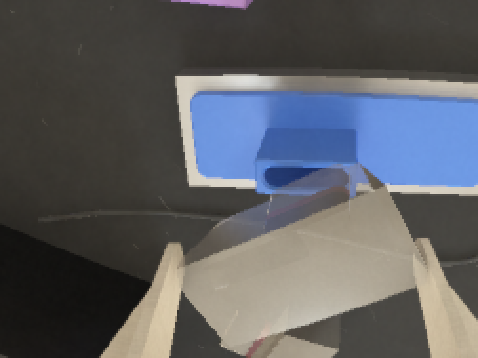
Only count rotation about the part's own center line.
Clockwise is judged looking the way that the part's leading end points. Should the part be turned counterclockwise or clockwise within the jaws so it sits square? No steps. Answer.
clockwise
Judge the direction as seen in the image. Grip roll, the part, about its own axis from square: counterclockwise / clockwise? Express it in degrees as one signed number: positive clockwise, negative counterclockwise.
-28
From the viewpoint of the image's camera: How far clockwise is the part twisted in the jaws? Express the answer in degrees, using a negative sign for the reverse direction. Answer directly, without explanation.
-28
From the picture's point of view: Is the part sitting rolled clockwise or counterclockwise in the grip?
counterclockwise
